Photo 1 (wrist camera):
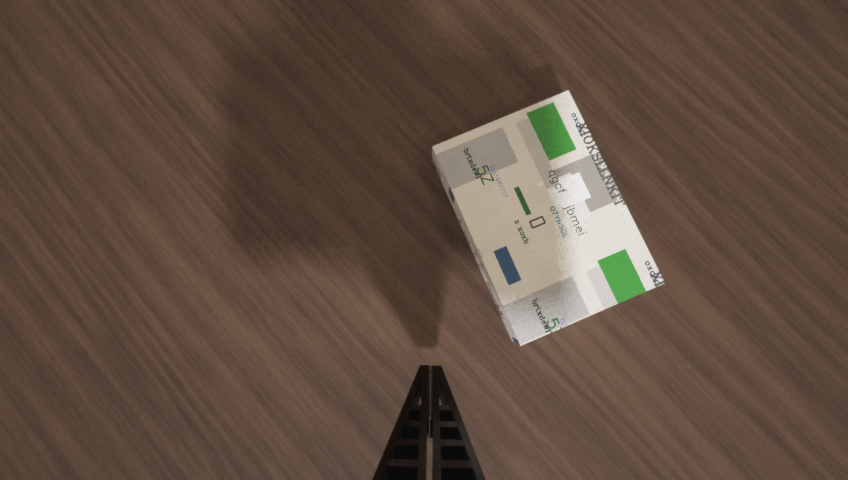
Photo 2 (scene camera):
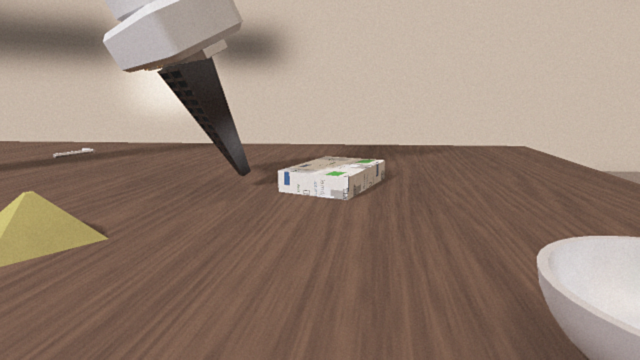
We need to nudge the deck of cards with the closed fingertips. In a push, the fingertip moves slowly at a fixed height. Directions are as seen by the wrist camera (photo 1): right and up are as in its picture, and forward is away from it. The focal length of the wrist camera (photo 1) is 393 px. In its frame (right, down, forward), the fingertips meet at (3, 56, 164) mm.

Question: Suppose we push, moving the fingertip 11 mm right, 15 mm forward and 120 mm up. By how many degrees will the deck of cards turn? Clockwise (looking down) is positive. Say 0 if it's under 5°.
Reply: 17
